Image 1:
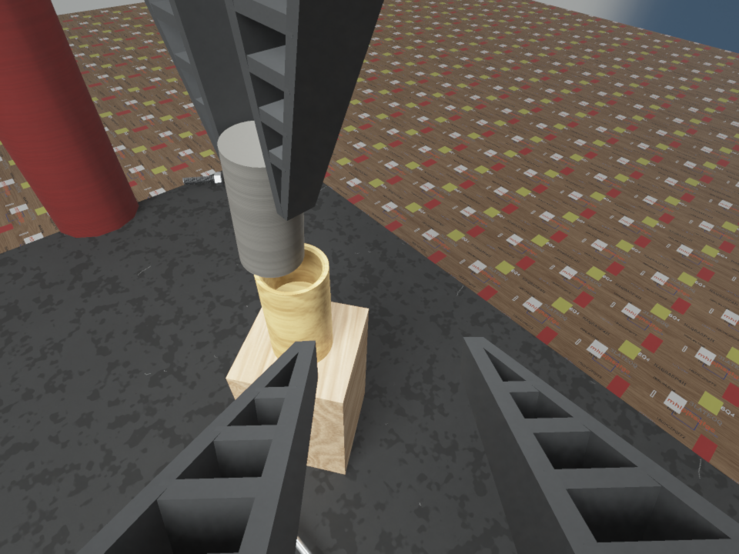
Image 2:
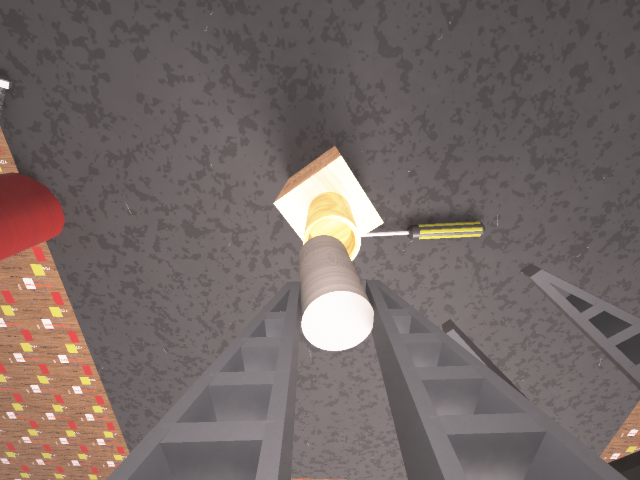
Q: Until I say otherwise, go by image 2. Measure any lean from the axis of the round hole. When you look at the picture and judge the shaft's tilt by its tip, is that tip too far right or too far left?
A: The tip is too far left.
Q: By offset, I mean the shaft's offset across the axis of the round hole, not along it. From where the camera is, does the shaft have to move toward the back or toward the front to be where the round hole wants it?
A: front
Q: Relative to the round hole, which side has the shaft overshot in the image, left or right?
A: Left
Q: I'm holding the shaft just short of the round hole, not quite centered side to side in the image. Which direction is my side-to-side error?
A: Leftward.
